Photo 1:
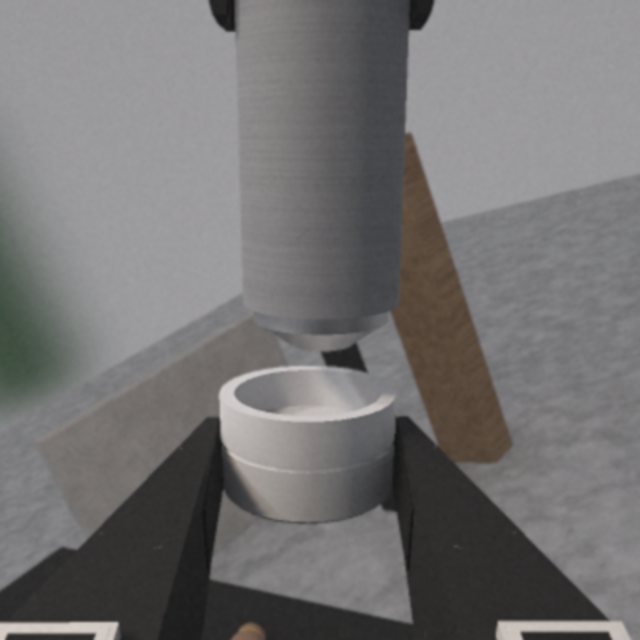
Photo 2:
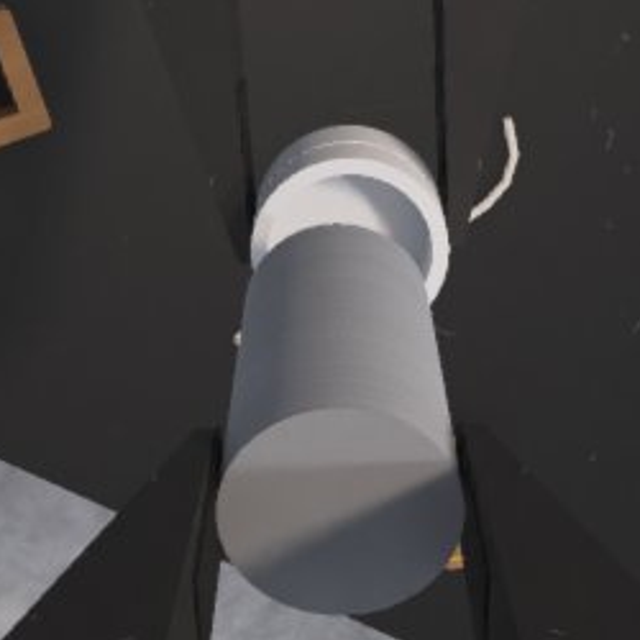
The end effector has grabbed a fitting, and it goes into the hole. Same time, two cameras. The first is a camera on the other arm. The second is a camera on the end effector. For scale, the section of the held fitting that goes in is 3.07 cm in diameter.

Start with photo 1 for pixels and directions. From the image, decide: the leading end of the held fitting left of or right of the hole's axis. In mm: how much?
Right, 3.0 mm
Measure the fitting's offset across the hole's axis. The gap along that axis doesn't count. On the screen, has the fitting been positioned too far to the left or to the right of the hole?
It has been positioned too far to the right.
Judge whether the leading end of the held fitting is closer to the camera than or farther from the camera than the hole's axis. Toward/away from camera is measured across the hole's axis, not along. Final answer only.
Farther
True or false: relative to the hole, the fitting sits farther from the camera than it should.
True
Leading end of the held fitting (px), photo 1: (320, 342)
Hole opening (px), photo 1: (307, 390)
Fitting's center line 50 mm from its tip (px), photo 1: (321, 110)
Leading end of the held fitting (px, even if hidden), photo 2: (336, 289)
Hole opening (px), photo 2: (350, 254)
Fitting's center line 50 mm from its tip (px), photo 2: (338, 412)
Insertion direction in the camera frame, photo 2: [-0.01, -0.47, 0.88]
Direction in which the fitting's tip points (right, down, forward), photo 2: [-0.01, -0.47, 0.88]
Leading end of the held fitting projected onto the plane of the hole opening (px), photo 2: (336, 269)
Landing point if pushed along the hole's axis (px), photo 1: (320, 386)
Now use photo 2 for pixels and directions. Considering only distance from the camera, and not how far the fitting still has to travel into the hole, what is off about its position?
It is too far from the camera
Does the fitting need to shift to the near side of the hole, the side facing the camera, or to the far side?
near
